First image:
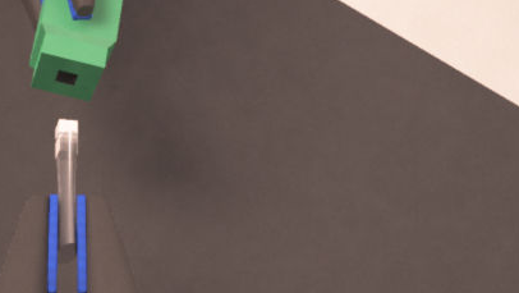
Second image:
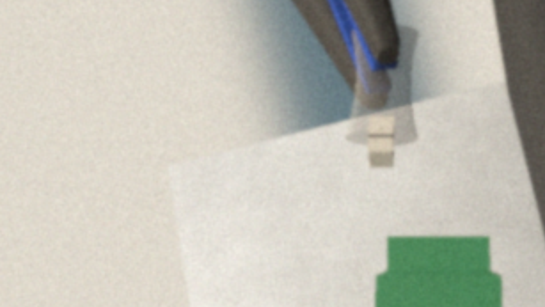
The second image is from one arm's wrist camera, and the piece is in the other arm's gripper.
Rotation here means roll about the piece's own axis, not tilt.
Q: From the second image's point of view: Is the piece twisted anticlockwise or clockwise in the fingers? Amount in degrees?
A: anticlockwise, 11.0°
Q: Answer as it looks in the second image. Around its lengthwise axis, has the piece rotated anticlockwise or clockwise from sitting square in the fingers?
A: anticlockwise
